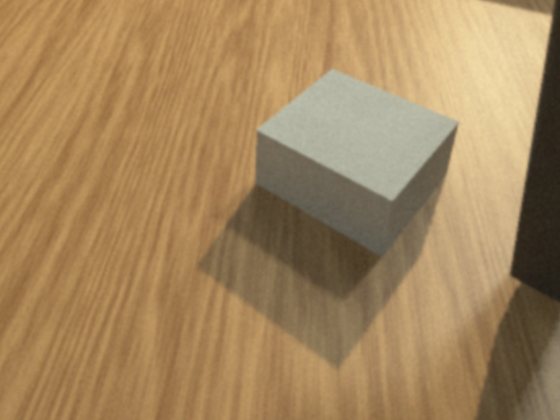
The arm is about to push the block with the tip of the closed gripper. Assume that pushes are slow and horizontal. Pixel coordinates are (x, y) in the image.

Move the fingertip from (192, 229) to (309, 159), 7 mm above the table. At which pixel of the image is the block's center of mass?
(354, 153)

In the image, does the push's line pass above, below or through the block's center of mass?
Above it

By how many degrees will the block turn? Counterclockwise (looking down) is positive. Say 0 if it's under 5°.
-16
